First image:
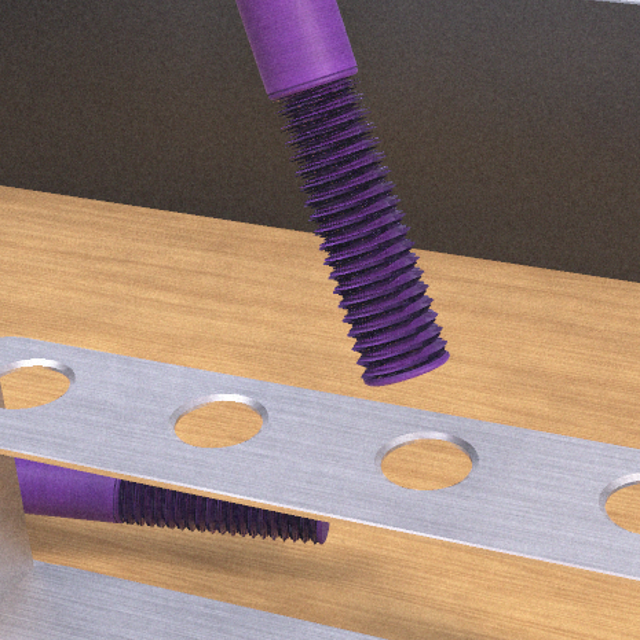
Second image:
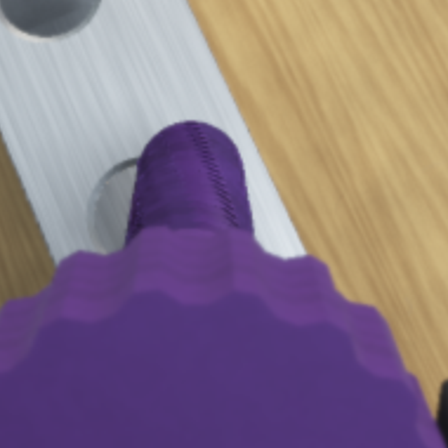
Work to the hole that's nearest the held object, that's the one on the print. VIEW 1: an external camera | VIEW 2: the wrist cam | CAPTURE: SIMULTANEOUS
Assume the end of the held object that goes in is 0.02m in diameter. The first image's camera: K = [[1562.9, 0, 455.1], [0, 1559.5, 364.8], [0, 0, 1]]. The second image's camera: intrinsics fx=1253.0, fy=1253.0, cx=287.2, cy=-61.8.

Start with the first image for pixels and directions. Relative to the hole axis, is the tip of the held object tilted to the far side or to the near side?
near side
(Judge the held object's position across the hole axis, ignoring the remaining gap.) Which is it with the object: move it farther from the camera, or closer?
Move it farther from the camera, 8.6 mm.
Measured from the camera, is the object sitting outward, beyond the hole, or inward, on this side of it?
Inward
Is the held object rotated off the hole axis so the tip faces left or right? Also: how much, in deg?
right, 16°
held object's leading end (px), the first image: (407, 371)
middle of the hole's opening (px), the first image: (426, 460)
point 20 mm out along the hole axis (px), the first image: (424, 385)
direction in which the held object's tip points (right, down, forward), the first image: [0.30, 0.93, 0.20]
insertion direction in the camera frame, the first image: [0.01, 0.86, 0.51]
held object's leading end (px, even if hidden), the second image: (190, 171)
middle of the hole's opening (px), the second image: (145, 214)
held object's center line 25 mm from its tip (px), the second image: (190, 212)
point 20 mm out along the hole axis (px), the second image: (143, 199)
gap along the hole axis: 28.8 mm
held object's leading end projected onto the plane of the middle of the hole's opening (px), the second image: (188, 196)
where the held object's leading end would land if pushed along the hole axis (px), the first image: (410, 482)
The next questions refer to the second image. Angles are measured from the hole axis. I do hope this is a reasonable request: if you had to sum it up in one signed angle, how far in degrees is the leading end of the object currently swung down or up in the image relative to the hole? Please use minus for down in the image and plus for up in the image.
+25°
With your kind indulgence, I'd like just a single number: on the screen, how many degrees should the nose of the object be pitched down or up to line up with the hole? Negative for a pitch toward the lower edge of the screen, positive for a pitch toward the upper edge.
-25°
